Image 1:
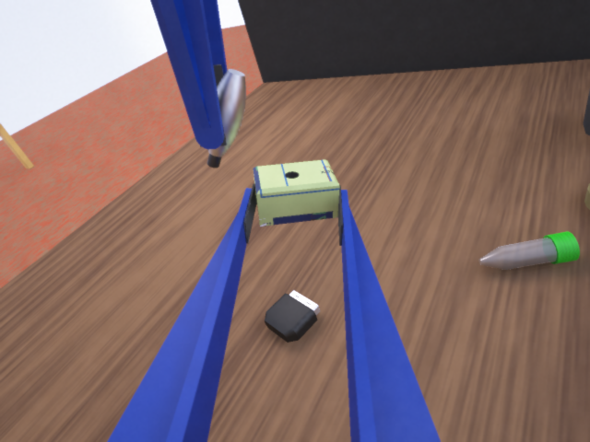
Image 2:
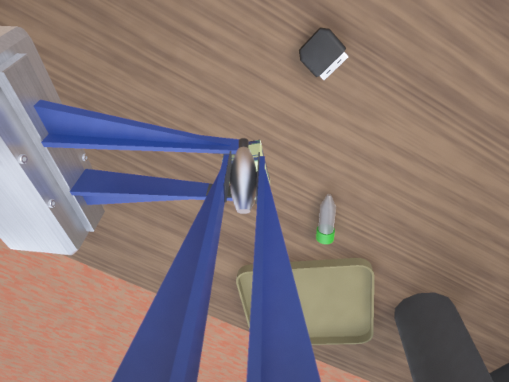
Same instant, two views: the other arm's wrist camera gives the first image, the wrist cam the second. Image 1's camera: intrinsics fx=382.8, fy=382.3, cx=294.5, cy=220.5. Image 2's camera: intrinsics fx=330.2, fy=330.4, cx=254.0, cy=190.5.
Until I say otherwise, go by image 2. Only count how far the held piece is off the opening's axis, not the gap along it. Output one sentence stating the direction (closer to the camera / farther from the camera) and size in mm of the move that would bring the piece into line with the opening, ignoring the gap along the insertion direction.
Move it 30.0 mm farther from the camera.

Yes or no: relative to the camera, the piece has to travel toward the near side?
No

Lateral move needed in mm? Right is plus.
2.8 mm

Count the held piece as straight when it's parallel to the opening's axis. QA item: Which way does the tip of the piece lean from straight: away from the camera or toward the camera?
The tip leans 20° toward the camera.

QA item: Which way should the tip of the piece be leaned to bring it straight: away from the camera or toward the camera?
The tip should be leaned 20° away from the camera.

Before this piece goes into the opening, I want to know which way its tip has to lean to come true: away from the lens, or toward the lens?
Away from the lens

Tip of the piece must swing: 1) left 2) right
2
